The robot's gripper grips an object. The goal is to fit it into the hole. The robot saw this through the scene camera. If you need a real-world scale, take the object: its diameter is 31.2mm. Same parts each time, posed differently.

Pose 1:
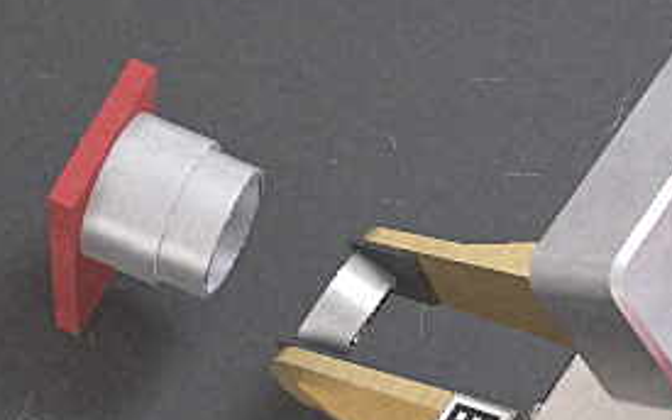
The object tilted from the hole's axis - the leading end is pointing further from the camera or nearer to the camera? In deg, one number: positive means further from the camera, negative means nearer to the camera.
-4

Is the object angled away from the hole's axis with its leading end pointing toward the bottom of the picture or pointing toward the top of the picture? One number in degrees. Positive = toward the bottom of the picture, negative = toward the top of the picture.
-11

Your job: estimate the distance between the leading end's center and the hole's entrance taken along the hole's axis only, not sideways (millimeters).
27.0 mm

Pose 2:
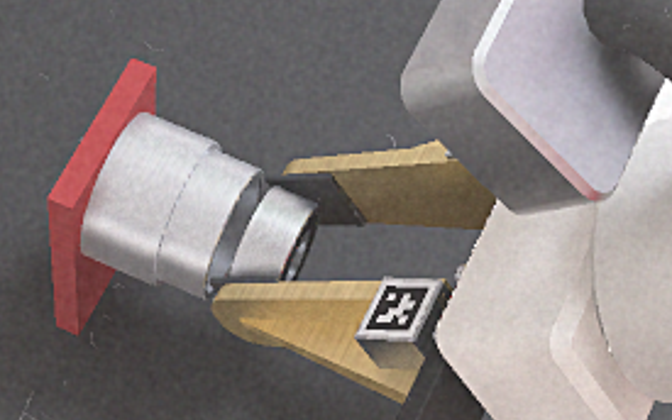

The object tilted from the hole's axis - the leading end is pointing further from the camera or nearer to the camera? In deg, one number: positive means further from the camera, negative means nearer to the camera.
0

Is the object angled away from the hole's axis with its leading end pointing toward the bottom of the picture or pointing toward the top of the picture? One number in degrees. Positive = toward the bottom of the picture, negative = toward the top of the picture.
0

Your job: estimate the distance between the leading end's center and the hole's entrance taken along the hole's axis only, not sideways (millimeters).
4.9 mm

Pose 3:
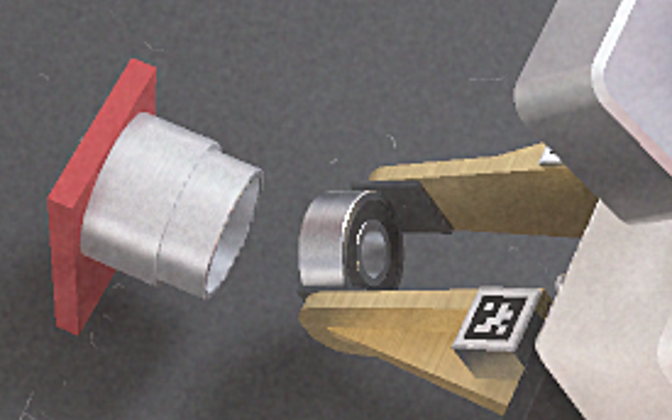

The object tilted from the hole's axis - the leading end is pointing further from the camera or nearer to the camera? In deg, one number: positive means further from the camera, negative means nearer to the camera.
26

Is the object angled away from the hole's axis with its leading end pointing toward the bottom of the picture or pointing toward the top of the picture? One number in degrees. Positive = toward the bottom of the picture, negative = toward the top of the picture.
19

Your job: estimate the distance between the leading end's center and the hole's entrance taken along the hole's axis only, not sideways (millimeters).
23.8 mm

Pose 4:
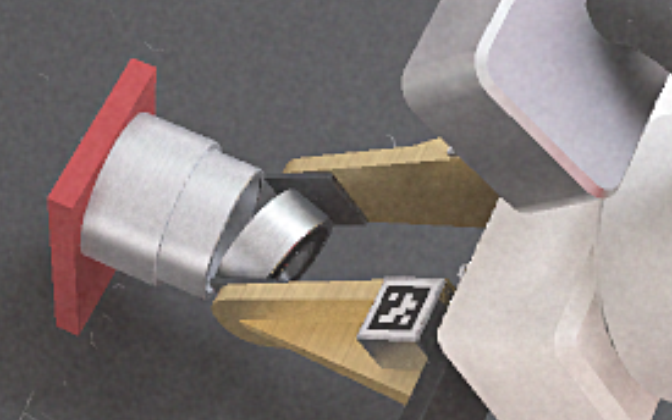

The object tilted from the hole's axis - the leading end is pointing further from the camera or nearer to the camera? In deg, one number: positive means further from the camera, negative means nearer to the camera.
4

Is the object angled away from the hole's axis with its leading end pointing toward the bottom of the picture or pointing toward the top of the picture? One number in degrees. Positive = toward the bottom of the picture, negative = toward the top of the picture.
-16

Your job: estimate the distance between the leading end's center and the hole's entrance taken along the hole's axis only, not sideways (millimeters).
5.9 mm

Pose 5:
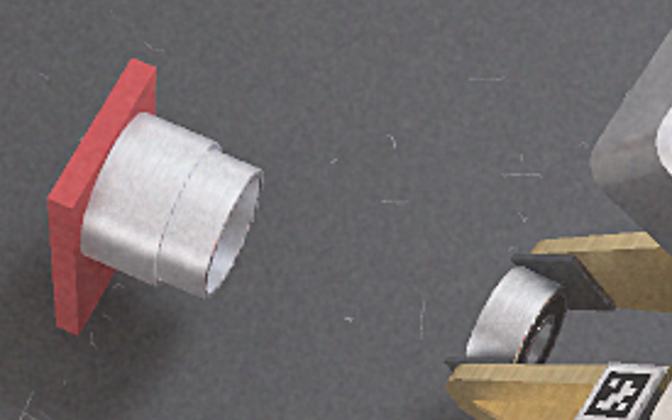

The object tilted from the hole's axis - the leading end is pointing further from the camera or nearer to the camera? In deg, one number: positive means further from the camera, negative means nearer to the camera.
12

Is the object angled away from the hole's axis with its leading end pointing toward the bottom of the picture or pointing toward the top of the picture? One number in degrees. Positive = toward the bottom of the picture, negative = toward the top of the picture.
-2

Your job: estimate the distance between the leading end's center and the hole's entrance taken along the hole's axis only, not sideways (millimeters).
67.6 mm

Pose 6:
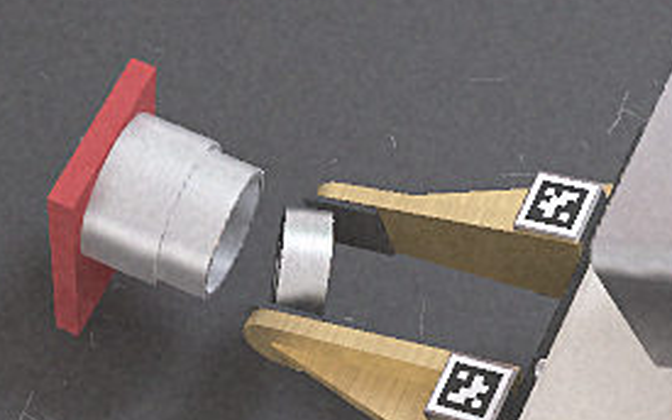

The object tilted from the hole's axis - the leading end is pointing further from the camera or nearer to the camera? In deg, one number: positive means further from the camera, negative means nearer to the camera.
-12

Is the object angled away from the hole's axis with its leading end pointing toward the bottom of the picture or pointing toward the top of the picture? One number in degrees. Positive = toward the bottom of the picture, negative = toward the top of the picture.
16

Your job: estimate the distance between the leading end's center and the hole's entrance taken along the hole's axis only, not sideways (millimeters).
12.4 mm

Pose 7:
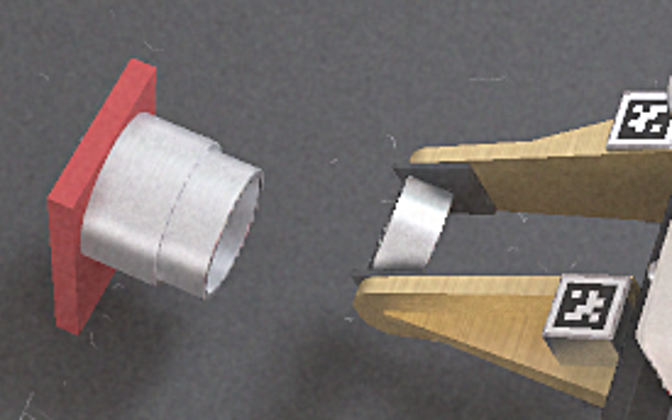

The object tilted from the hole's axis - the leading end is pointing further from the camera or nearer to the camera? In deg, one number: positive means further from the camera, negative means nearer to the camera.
-8

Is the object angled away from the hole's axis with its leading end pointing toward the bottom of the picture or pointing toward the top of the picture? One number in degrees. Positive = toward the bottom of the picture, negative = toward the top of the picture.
1

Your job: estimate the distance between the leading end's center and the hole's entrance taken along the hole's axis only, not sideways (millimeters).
34.2 mm
